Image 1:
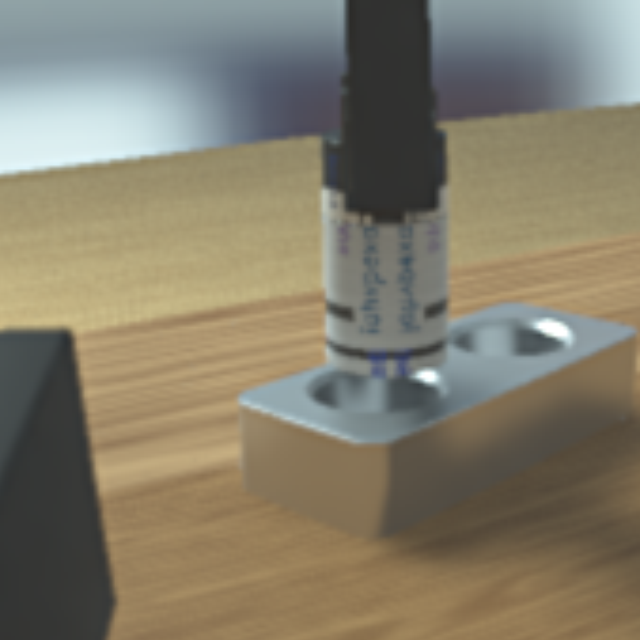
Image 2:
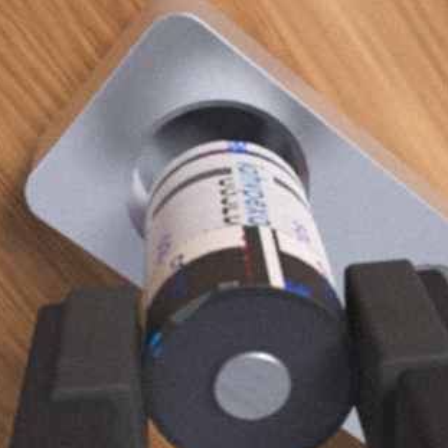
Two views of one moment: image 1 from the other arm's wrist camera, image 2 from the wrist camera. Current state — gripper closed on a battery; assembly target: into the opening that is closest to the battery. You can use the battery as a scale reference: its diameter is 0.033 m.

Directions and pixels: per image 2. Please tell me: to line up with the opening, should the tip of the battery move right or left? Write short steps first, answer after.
Tip at (226, 217), opening at (217, 189)
Gap along the axis ≈ 8.0 mm
Pushed straight in, it lands at (224, 201)
Its miss has a component of 5.2 px right
Scale that way ≈ 4.78 px/mm
Offset = 5.2 / 4.78 = 1.1 mm
=> left
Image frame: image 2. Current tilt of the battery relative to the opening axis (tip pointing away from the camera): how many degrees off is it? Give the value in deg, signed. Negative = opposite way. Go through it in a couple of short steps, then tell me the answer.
Tip at (226, 217)
50 mm back along its center line: (245, 345)
If it were straight, that would be at (245, 345)
The difference has a component of 0.0 px away from the camera
At about 5.41 px/mm, that's 0.0 / 5.41 = 0.0 mm
Its rear end leans asin(0.0 / 50) = 0° that way
=> 0
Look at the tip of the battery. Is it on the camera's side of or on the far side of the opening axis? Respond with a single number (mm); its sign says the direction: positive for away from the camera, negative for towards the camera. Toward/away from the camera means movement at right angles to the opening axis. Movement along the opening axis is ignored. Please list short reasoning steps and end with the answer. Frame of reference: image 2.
Image 2: tip at (226, 217), opening at (217, 189)
Image 1: tip at (387, 357), opening at (377, 387)
Let g be the gap along the axis, d the offset away from image 2's camera, and s the offset to the right in image 2
s ≈ 1.1 mm
In image 2 it looks 5.9 mm out along the axis: 0.38 g + 0.92 d - 0.01 s = 5.9
In image 1 it looks 8.0 mm out along the axis: 0.94 g + 0.03 d + 0.33 s = 8.0
Solving: g = 8.0 mm, d = 3.1 mm
=> 3.1
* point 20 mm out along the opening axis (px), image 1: (376, 316)
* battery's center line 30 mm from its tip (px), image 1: (386, 249)
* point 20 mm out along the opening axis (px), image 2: (222, 229)
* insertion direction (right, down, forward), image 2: [-0.05, -0.43, 0.90]
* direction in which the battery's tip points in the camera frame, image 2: [-0.05, -0.43, 0.90]
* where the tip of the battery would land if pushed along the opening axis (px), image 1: (388, 385)
